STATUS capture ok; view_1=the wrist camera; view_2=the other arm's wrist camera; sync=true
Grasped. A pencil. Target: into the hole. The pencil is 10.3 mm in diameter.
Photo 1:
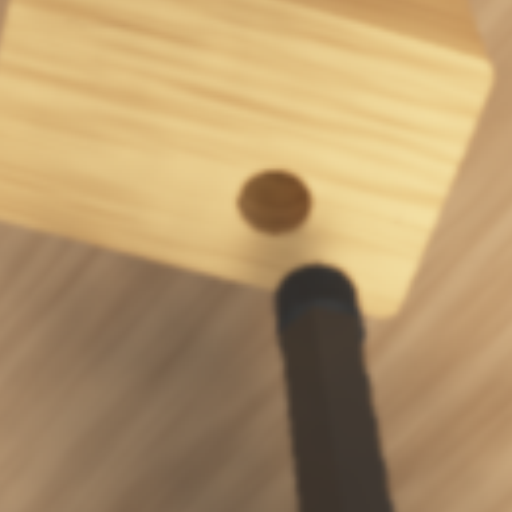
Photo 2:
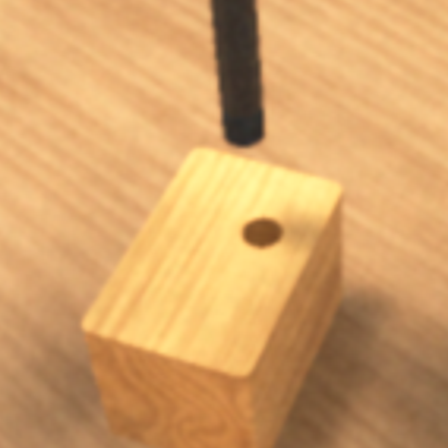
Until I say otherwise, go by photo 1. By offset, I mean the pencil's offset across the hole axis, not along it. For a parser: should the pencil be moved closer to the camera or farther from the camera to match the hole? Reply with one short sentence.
It should be moved farther from the camera.
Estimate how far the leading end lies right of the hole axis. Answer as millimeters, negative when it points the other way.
+5.1
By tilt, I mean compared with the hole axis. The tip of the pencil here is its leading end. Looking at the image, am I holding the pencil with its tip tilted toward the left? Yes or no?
Yes
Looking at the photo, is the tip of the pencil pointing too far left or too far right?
It's pointing too far left.
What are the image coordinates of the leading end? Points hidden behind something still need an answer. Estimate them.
(315,294)
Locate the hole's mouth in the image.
(274,202)
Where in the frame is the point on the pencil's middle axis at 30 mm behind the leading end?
(338,451)
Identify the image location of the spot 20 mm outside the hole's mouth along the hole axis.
(274,278)
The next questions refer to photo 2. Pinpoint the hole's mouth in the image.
(262,232)
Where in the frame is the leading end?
(244,137)
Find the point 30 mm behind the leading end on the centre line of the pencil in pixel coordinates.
(236,35)
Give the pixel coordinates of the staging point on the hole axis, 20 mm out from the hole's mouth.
(258,178)
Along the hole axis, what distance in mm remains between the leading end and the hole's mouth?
28.9 mm
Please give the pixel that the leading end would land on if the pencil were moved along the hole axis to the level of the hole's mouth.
(251,217)
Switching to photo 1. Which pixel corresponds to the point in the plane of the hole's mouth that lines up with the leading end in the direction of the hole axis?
(311,181)
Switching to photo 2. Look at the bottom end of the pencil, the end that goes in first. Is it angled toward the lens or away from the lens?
toward
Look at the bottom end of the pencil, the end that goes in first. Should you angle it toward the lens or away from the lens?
away
